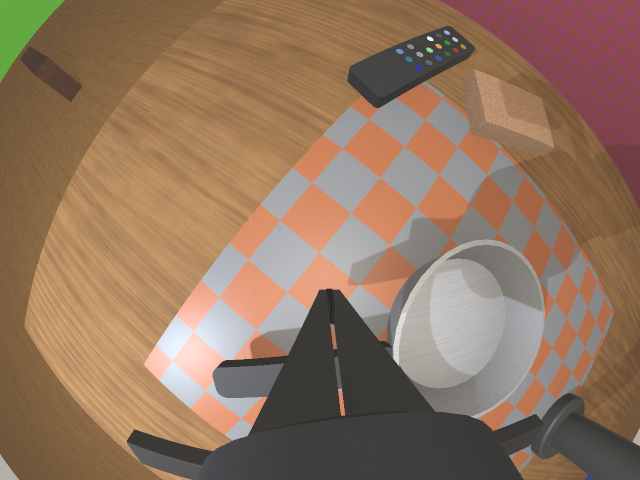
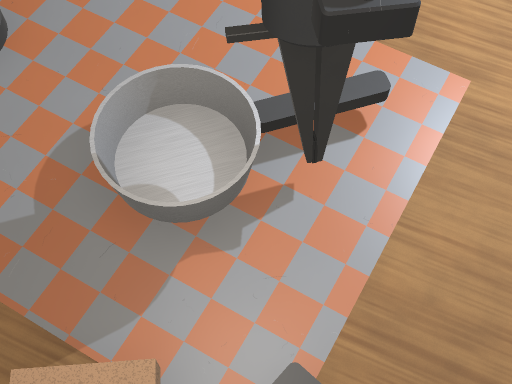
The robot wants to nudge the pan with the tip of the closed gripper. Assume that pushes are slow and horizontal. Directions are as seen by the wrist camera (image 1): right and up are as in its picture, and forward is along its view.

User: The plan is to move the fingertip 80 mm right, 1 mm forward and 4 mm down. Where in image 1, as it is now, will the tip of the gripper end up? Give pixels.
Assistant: (446, 299)

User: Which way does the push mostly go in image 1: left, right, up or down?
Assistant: right

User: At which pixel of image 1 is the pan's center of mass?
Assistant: (453, 332)

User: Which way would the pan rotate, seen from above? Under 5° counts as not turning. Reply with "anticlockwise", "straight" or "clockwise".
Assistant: clockwise

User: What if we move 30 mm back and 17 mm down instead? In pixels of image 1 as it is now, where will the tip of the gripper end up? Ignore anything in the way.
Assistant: (330, 342)

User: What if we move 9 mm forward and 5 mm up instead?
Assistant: (328, 287)
